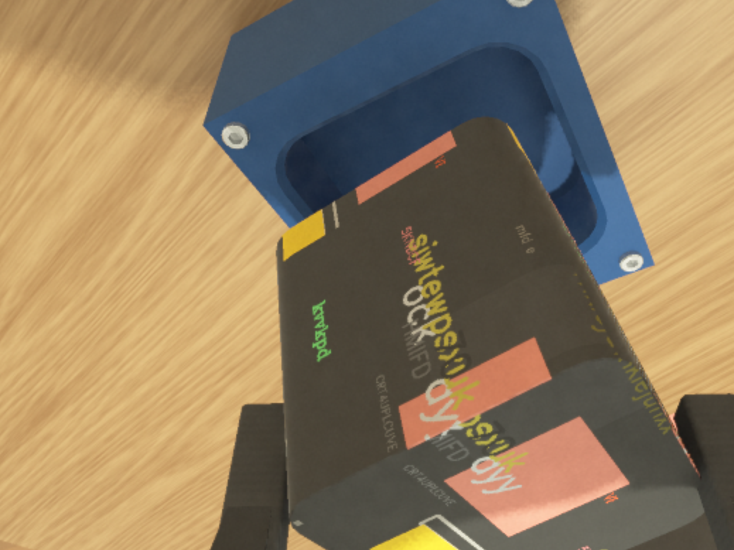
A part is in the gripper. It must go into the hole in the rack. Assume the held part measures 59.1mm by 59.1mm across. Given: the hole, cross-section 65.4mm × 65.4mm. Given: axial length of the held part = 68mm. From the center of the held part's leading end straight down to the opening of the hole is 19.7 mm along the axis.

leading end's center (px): [439, 262]
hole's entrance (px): [447, 202]
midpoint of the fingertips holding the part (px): [487, 410]
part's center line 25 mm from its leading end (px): [462, 336]
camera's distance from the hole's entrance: 18.5 cm
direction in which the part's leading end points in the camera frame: [-0.16, -0.68, 0.72]
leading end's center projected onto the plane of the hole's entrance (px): [435, 210]
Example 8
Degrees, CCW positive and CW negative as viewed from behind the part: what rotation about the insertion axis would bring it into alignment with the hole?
-3°
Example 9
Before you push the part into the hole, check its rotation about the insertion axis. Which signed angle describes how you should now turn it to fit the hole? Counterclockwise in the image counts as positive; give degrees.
-3°
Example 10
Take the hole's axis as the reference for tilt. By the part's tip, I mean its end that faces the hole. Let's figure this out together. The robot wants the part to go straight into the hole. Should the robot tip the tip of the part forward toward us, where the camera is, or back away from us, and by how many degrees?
Forward toward us, 2 degrees.
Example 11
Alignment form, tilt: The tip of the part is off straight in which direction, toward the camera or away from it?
The tip is off straight by 2° away from the camera.
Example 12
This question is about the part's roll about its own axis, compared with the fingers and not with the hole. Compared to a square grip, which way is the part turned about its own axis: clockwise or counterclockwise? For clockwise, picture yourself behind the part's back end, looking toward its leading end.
counterclockwise
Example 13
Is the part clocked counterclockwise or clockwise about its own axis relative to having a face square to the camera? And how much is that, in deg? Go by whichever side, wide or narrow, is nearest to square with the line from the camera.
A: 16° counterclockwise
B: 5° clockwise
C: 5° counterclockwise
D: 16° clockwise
A
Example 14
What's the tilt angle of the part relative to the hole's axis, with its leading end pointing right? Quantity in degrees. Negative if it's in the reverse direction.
-8
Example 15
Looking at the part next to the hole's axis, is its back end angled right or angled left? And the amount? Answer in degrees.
8° right
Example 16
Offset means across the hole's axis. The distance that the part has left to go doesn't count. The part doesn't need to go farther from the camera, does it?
No, it doesn't.
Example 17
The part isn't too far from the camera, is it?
Yes, it is.
